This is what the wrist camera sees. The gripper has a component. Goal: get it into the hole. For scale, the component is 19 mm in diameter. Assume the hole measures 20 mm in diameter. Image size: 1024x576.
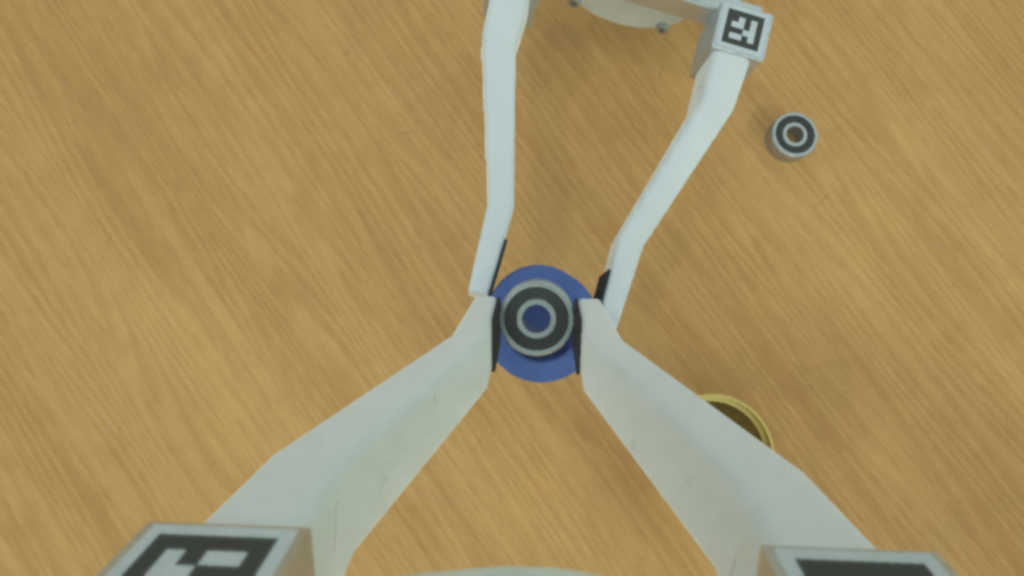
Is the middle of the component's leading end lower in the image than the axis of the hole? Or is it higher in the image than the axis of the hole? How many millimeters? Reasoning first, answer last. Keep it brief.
Leading end at [537, 314], hole at [541, 325]
Gap along the axis ≈ 6.5 mm
Pushed straight in, it lands at [536, 311]
Its miss has a component of 13.7 px up in the image
Scale that way ≈ 3.65 px/mm
Offset = 13.7 / 3.65 = 3.8 mm
Final answer: higher, 3.8 mm

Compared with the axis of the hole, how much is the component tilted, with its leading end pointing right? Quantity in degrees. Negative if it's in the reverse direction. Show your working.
Leading end at [537, 314]
10 mm back along its center line: [535, 321]
If it were straight, that would be at [539, 319]
The difference has a component of 3.2 px left
At about 4.1 px/mm, that's 3.2 / 4.1 = 0.8 mm
Its tail end leans asin(0.8 / 10) = 5° that way, so its leading end points right
Final answer: 5

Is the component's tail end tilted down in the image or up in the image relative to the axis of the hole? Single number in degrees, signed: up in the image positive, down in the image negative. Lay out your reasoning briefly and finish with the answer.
Leading end at [537, 314]
10 mm back along its center line: [535, 321]
If it were straight, that would be at [539, 319]
The difference has a component of 1.3 px down in the image
At about 4.07 px/mm, that's 1.3 / 4.07 = 0.3 mm
Its tail end leans asin(0.3 / 10) = 2° that way, so its leading end points up in the image
Final answer: -2
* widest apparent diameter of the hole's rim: 73 px
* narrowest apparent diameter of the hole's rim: 72 px
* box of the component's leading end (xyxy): [501, 278, 573, 350]
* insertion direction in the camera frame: [0.00, -0.07, 1.00]
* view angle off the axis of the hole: 9°
